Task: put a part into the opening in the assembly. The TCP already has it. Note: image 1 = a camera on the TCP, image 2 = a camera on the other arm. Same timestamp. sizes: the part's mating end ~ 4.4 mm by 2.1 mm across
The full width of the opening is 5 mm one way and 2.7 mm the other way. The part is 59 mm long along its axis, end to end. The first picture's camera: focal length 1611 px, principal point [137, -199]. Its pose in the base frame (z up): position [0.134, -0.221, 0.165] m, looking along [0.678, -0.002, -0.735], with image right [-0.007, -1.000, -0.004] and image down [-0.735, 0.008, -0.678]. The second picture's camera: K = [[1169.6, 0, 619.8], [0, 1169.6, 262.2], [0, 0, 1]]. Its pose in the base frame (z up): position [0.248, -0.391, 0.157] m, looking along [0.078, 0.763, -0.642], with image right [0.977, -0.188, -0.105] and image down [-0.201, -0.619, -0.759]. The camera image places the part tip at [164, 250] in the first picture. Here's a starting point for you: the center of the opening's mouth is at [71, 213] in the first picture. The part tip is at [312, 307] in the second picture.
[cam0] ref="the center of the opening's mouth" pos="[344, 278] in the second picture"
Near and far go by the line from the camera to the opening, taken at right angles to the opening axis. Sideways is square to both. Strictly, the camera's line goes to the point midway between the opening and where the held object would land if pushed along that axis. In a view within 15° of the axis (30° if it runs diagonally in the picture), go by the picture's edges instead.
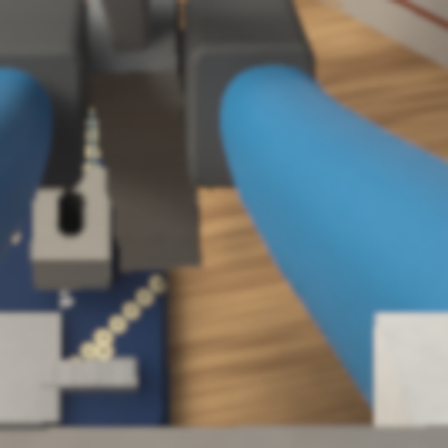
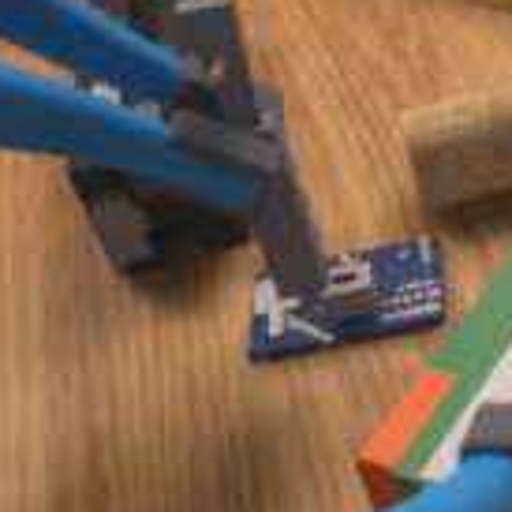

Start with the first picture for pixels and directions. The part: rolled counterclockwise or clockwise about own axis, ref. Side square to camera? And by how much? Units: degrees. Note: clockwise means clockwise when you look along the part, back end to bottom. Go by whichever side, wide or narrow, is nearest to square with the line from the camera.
7° clockwise

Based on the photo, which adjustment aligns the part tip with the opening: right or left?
Left

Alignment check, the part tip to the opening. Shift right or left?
Left

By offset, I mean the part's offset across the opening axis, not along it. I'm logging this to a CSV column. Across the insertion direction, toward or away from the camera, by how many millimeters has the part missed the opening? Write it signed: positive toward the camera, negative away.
5.4

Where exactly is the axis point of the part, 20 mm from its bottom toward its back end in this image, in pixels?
[148, 143]

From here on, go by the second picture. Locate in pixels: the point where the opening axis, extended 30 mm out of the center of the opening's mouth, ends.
[299, 147]

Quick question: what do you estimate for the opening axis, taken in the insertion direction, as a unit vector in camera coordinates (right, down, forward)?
[0.10, 0.76, 0.64]

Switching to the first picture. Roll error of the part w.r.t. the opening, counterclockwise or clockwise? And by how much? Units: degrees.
0°

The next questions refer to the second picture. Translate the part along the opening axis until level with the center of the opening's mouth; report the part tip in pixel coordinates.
[316, 316]

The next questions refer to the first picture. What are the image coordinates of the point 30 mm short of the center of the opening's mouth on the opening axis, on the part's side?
[59, 41]

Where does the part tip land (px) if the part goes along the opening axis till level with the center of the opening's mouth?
[163, 261]

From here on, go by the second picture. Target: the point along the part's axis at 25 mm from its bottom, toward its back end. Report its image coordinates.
[271, 191]

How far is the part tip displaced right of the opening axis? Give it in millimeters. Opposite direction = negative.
-7.0

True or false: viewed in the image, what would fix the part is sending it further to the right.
True
